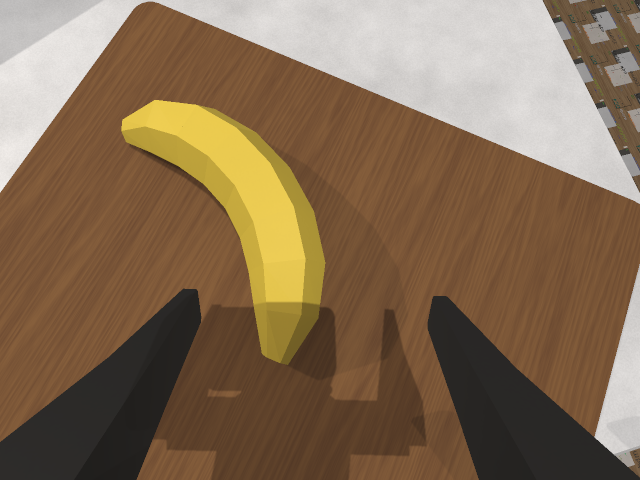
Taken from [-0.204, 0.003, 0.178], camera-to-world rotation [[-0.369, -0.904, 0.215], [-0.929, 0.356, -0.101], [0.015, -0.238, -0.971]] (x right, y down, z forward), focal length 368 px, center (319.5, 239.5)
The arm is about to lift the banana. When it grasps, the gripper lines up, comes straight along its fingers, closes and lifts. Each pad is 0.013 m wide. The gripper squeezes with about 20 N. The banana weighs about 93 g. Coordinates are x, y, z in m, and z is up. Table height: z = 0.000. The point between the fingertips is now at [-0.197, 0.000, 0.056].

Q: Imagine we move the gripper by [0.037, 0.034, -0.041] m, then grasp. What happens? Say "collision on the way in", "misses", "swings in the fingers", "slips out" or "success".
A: collision on the way in

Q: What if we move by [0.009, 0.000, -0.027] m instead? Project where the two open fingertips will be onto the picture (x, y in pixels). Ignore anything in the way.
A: [213, 288] and [400, 293]

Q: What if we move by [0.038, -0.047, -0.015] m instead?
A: [295, 172] and [482, 177]
